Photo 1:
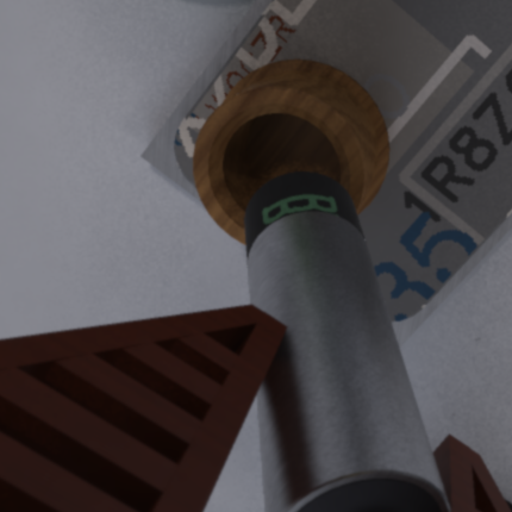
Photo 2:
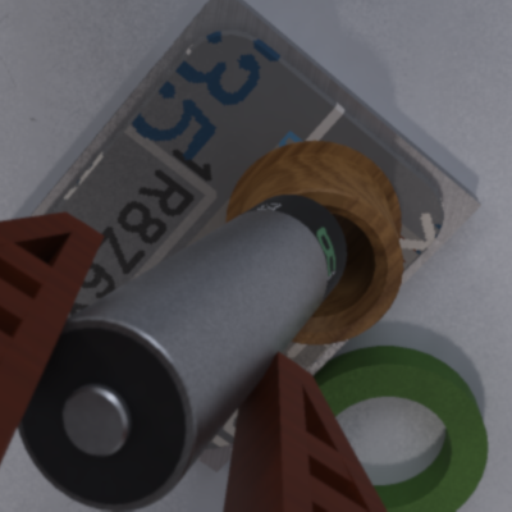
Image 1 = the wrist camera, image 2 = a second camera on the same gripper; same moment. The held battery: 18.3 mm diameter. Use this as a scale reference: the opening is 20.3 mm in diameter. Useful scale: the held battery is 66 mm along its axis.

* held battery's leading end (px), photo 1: [301, 219]
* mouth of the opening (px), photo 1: [279, 174]
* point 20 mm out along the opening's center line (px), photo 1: [247, 210]
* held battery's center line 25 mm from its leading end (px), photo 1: [317, 306]
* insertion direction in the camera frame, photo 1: [0.01, -0.33, 0.94]
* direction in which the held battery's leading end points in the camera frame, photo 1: [-0.26, -0.49, 0.83]
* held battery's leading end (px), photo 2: [292, 249]
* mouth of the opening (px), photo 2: [317, 270]
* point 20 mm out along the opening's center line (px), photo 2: [322, 332]
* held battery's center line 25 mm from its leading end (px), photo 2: [242, 292]
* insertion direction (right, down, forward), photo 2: [-0.01, -0.30, 0.95]
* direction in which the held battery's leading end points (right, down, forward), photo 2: [0.26, -0.10, 0.96]
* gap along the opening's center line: 5.1 mm
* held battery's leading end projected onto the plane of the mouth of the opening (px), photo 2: [291, 236]
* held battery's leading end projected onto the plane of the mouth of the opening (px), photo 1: [307, 210]

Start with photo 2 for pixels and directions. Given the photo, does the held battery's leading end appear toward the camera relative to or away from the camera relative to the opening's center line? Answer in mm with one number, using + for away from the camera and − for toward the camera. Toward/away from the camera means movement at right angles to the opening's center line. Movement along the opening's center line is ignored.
-6.6

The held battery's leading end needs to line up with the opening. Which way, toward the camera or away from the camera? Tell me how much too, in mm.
6.6 mm away

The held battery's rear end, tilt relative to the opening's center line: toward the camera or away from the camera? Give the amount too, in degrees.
12.5° toward

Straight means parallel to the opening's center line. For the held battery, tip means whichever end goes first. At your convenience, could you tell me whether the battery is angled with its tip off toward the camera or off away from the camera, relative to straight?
Away

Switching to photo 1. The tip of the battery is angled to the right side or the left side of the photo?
It is angled to the left side.
